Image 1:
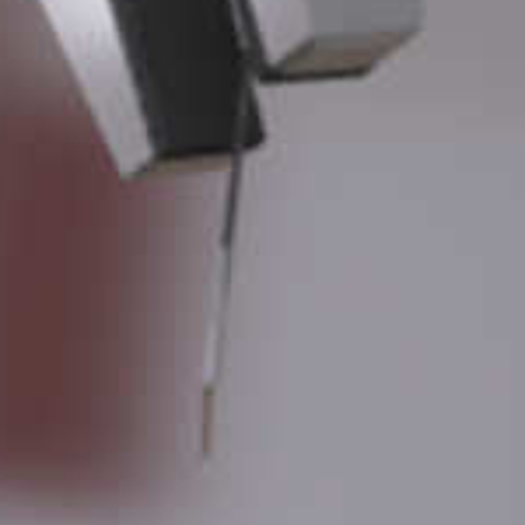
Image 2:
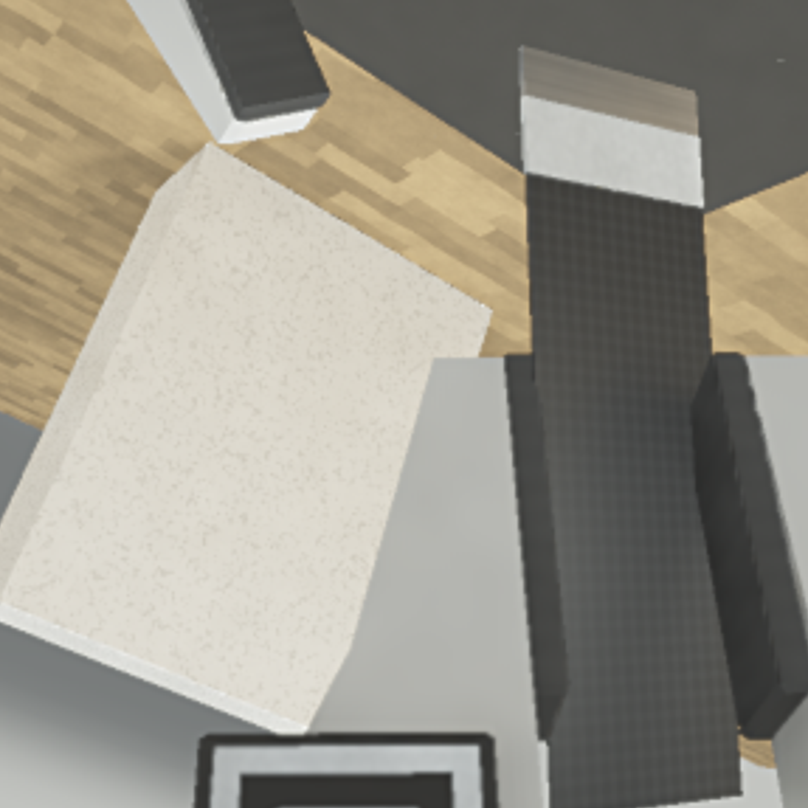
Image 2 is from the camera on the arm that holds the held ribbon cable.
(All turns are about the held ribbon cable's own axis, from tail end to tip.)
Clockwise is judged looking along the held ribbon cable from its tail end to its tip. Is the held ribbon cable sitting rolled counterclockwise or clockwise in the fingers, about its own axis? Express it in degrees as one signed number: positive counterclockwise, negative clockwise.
-30
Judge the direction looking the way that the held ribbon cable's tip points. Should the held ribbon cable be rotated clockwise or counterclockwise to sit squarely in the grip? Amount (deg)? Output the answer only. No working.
Counterclockwise, 30°
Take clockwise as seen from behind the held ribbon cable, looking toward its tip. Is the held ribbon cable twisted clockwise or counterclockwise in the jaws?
Clockwise
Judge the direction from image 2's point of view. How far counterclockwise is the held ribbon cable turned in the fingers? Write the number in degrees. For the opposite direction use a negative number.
-30
